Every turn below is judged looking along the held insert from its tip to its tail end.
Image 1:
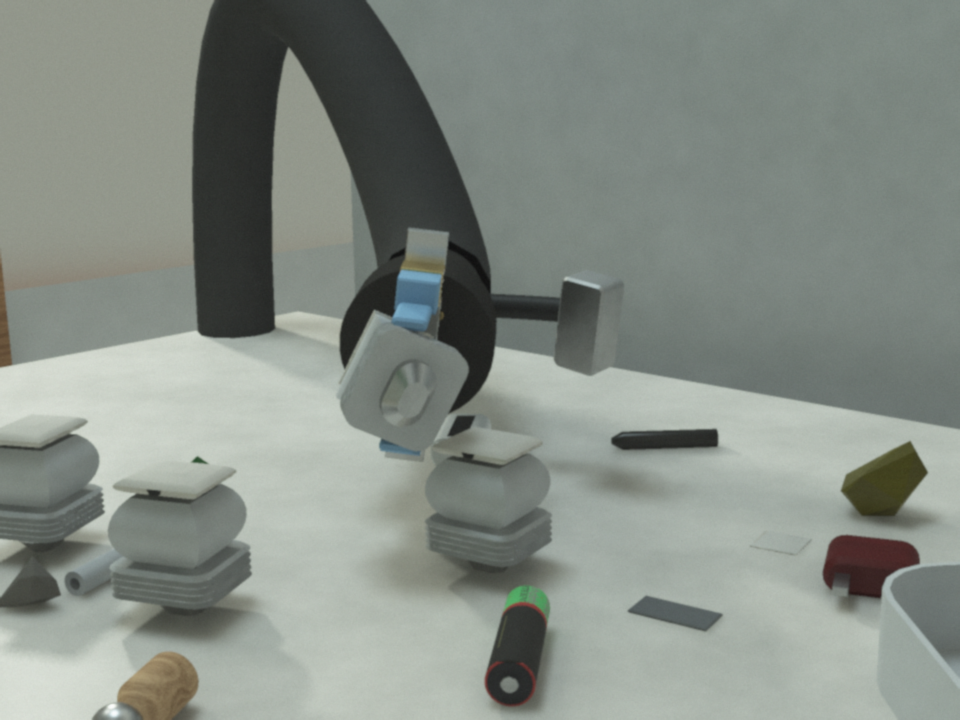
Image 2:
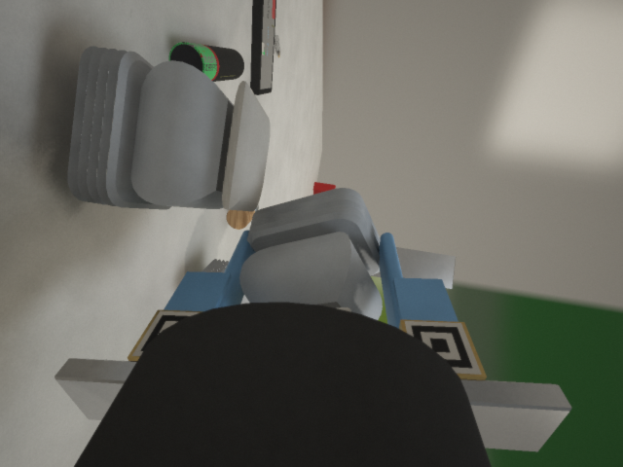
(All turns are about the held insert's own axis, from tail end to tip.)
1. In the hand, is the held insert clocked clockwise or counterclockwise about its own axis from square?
clockwise
